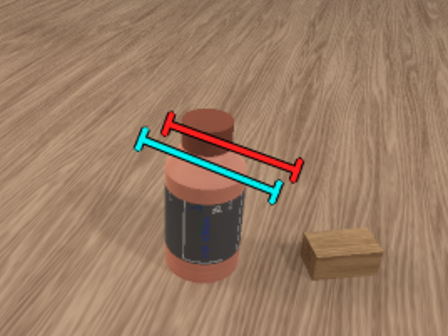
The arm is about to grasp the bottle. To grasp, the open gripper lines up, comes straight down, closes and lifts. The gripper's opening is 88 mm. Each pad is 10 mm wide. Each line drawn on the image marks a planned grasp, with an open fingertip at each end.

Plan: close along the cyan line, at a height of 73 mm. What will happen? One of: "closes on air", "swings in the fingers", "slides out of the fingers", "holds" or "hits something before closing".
holds
